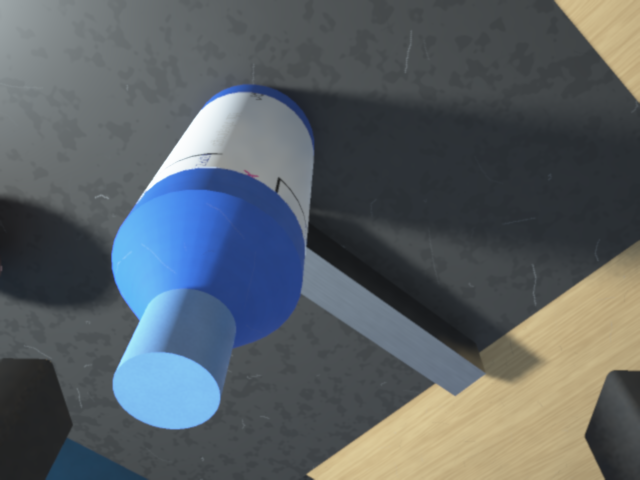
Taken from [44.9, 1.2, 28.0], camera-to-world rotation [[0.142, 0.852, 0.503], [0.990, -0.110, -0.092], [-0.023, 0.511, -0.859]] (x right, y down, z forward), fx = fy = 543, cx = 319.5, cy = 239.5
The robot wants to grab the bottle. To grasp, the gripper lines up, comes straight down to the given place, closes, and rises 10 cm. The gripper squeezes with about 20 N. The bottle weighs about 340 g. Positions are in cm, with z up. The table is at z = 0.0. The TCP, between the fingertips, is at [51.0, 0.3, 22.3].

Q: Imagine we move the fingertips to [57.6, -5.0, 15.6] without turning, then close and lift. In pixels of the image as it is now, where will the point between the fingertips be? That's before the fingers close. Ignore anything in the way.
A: [195, 399]

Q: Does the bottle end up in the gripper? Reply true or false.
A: false

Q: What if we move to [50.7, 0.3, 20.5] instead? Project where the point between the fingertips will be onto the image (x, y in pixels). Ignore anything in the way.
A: [326, 310]

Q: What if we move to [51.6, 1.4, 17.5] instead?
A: [379, 255]

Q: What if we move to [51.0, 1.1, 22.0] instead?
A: [378, 377]

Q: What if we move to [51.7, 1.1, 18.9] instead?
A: [372, 296]

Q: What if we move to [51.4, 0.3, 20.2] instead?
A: [331, 327]

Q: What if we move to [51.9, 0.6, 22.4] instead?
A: [355, 445]
